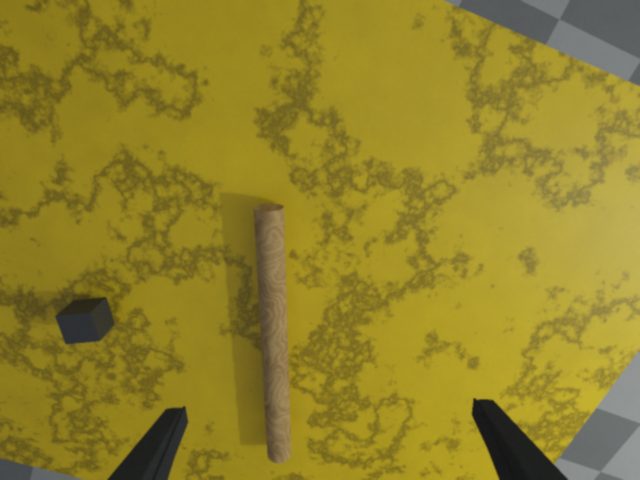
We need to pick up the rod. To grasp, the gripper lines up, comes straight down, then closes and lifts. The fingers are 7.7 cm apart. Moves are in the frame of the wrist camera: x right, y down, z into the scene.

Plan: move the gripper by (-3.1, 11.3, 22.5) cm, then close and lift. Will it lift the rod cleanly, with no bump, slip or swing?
Yes

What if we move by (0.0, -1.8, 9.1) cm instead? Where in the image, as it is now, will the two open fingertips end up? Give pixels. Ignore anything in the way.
(246, 300) and (404, 295)

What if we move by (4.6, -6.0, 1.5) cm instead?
(351, 197) and (604, 189)
